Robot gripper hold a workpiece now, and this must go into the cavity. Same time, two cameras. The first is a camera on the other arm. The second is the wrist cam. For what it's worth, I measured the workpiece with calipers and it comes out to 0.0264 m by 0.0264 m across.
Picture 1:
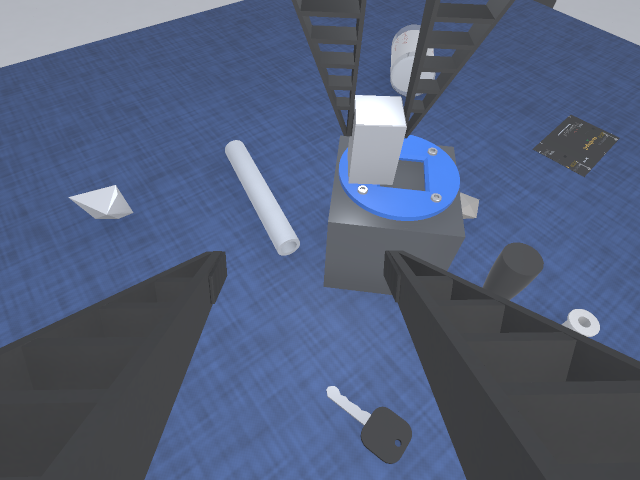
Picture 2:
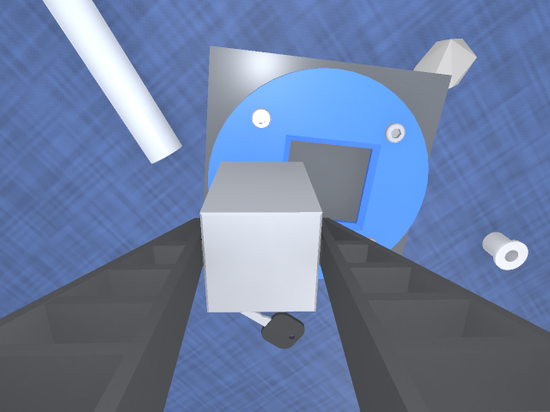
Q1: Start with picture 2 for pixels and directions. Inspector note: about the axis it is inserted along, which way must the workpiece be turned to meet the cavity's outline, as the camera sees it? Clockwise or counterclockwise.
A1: clockwise
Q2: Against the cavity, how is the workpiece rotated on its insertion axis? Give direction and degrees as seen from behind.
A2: Anticlockwise 6°
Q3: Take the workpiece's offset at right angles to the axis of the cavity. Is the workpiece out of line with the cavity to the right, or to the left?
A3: left
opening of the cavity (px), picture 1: [403, 170]
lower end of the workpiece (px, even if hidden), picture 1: [369, 169]
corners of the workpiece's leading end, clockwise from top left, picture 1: [348, 154], [387, 156], [391, 184], [349, 183]
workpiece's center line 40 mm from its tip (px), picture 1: [378, 114]
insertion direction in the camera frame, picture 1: [-0.03, 0.60, 0.80]
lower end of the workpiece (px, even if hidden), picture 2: [262, 199]
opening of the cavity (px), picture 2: [326, 185]
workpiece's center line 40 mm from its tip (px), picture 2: [261, 259]
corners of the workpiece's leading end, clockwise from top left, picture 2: [222, 162], [300, 162], [298, 232], [226, 232]
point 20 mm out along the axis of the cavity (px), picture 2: [337, 207]
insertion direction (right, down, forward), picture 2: [-0.03, -0.38, 0.93]
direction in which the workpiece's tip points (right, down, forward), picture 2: [-0.03, -0.38, 0.92]
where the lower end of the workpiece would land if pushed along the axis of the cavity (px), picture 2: [262, 195]
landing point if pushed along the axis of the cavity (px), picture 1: [368, 173]
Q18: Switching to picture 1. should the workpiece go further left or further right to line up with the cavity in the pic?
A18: further right
